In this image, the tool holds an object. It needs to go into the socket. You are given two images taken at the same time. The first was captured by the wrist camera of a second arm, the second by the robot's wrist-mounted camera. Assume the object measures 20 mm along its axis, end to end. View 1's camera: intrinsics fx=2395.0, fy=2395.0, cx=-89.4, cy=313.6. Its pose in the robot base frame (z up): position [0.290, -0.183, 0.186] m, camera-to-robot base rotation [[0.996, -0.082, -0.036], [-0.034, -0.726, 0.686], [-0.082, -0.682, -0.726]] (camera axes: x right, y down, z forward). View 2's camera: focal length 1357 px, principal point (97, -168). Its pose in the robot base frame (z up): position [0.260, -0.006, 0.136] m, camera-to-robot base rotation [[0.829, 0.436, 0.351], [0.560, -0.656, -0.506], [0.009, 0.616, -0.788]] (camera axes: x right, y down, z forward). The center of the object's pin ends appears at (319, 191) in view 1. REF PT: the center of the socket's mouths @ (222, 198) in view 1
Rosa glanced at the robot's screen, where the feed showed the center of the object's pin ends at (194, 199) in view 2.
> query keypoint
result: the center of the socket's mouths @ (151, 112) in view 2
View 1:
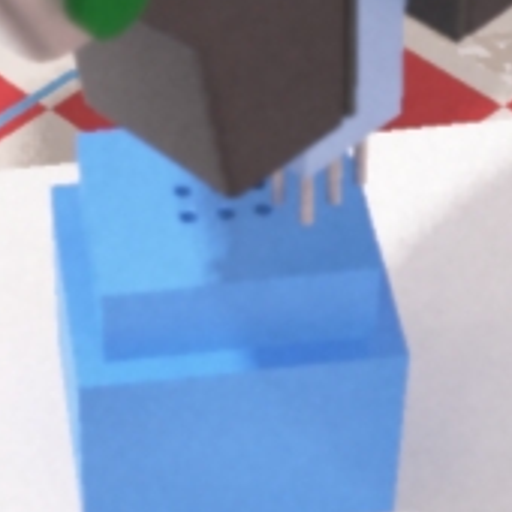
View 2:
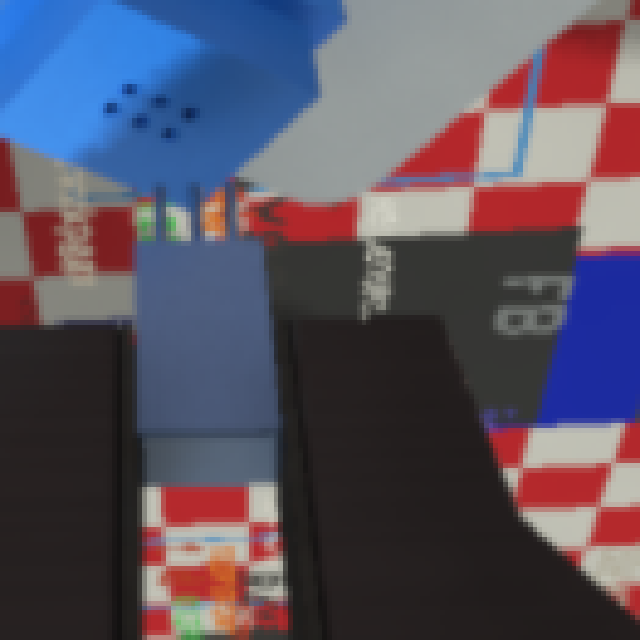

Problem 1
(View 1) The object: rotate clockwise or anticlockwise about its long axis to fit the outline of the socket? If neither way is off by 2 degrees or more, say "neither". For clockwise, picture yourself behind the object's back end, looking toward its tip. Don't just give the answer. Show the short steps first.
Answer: Across its tip, its midline runs from (301, 179) to (337, 202)
Matched to the socket, that would run from (314, 174) to (323, 207)
So it's rolled about 36° anticlockwise
Answer: clockwise

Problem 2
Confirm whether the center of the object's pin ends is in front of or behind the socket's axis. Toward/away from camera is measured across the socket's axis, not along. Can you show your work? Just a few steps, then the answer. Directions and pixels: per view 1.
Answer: View 1: tip at (319, 191), socket at (222, 198)
View 2: tip at (194, 199), socket at (151, 112)
Let g be the gap along the axis, d the offset away from view 1's camera, and s the offset to the right in view 1
s ≈ 6.4 mm
In view 1 it looks 0.6 mm out along the axis: 0.72 g + 0.7 d - 0.02 s = 0.6
In view 2 it looks 6.2 mm out along the axis: 0.76 g - 0.44 d + 0.47 s = 6.2
Solving: g = 3.0 mm, d = -2.1 mm
Answer: in front

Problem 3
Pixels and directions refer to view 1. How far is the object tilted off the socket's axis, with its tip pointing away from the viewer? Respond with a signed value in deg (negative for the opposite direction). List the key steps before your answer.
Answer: Tip at (319, 191)
10 mm back along its center line: (319, 76)
If it were straight, that would be at (325, 77)
The difference has a component of 1.1 px away from the viewer
At about 10.48 px/mm, that's 1.1 / 10.48 = 0.1 mm
Its back end leans asin(0.1 / 10) = 1° that way, so its tip points toward the viewer
Answer: -1

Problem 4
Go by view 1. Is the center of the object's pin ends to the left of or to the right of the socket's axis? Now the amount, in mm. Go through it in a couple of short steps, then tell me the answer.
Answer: Tip at (319, 191), socket at (222, 198)
Gap along the axis ≈ 3.0 mm
Pushed straight in, it lands at (317, 223)
Its miss has a component of 95.3 px to the right
Scale that way ≈ 14.93 px/mm
Offset = 95.3 / 14.93 = 6.4 mm
Answer: right, 6.4 mm
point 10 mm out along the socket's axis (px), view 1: (224, 88)
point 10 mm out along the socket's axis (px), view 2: (157, 231)
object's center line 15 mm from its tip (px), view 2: (205, 389)
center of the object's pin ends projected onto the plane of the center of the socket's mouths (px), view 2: (192, 165)
